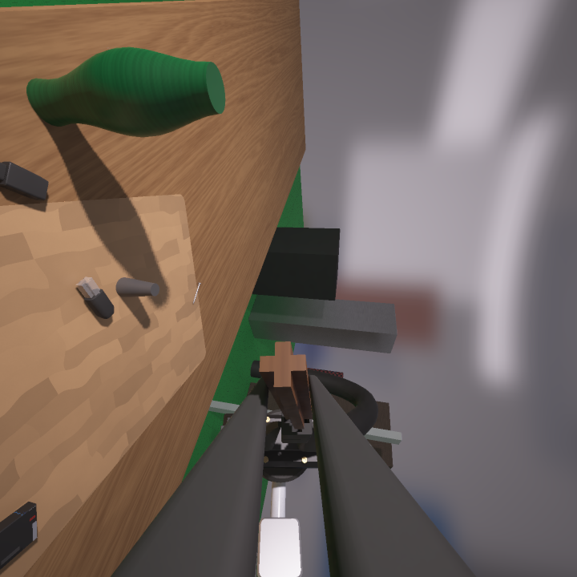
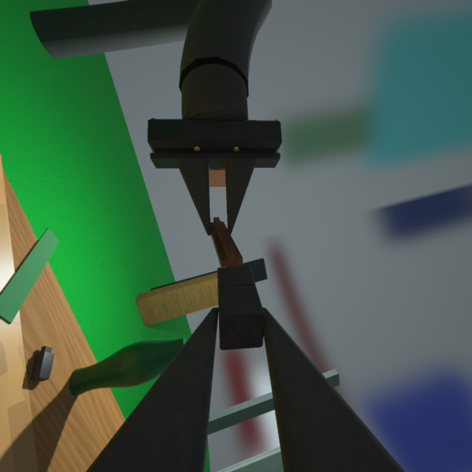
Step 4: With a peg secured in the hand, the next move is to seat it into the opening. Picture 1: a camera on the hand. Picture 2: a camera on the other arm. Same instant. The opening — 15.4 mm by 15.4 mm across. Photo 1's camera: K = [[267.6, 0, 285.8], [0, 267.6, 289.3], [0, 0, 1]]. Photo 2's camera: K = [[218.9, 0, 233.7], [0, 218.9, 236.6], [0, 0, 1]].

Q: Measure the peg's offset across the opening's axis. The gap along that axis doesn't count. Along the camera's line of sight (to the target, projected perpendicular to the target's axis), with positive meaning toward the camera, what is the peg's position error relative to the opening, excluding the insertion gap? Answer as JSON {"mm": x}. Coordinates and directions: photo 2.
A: {"mm": 2}

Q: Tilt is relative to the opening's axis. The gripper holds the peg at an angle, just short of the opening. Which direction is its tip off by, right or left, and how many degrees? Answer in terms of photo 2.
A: Right, 7 degrees

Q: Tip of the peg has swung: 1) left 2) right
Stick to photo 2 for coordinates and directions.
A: 2
